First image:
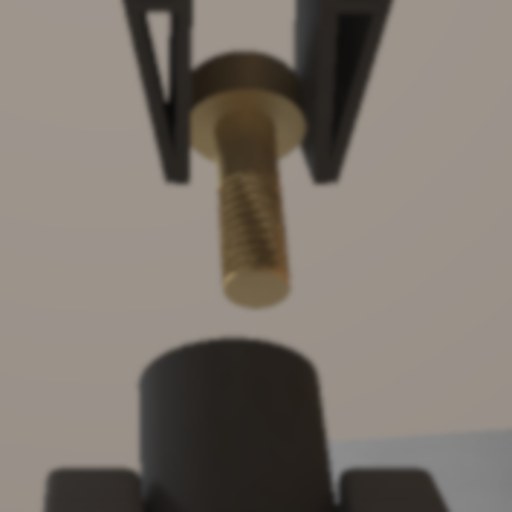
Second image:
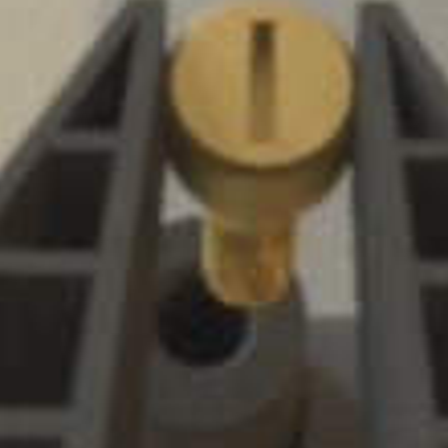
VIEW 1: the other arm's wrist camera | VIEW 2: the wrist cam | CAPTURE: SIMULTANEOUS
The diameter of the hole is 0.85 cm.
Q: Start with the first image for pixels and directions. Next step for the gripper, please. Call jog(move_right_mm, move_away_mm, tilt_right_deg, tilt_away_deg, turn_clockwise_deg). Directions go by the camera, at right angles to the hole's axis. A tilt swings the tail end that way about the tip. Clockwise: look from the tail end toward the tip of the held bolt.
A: jog(-4.0, -0.6, -1, -2, 0)
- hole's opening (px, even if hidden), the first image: (228,384)
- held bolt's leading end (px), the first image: (256,290)
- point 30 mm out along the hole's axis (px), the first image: (210,150)
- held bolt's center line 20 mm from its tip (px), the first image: (246,147)
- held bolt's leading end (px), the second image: (247,264)
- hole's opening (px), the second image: (202,317)
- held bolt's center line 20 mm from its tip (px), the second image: (256,148)
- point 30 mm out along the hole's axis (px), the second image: (198,161)
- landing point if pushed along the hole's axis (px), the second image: (247,316)
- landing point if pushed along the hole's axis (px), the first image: (266,385)
